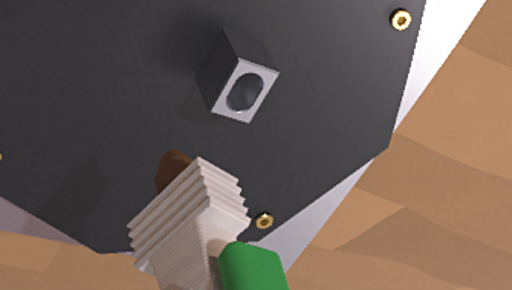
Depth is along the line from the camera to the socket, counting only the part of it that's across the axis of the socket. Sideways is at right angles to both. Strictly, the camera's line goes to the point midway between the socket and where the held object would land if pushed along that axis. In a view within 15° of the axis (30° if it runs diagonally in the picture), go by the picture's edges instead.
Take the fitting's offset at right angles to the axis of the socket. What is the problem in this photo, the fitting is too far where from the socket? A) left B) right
A

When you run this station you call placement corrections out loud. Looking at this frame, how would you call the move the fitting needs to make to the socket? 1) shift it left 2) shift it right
2

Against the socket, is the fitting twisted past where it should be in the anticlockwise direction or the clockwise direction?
clockwise

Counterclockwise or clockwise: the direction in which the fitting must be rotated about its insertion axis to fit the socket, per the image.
counterclockwise

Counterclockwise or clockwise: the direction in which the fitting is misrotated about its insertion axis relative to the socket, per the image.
clockwise

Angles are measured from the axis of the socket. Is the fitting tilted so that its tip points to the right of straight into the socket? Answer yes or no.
yes

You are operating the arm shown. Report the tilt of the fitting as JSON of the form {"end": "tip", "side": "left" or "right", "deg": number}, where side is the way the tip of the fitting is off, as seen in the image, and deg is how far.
{"end": "tip", "side": "right", "deg": 2}

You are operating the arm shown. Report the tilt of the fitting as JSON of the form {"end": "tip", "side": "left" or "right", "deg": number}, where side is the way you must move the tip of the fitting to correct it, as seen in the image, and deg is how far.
{"end": "tip", "side": "left", "deg": 2}

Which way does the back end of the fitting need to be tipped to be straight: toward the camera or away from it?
The back end needs to be tipped toward the camera.

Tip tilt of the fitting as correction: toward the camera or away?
As correction, the tip should be tilted 2° away from the camera.
